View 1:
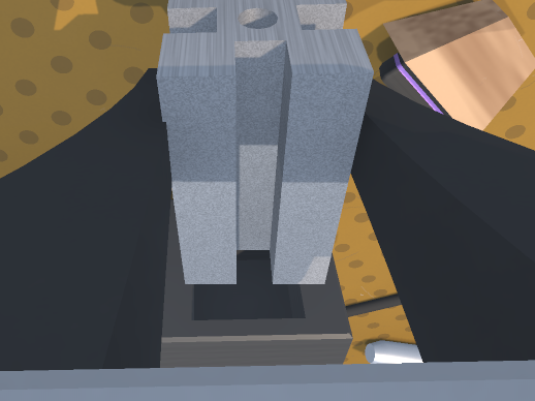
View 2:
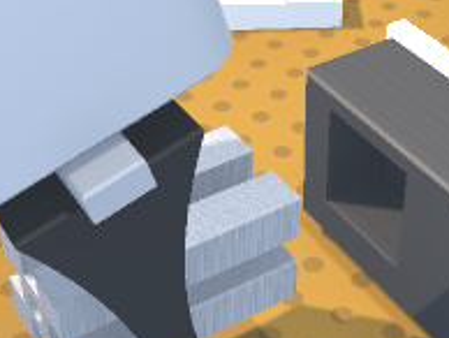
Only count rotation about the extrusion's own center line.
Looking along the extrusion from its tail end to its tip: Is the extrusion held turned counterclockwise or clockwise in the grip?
Clockwise

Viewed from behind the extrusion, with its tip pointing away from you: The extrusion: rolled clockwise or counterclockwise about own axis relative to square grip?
Clockwise

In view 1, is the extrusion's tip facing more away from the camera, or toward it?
Away

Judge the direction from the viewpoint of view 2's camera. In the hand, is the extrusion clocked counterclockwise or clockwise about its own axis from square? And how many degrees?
Clockwise, 2°

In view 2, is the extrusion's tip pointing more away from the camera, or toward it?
Away
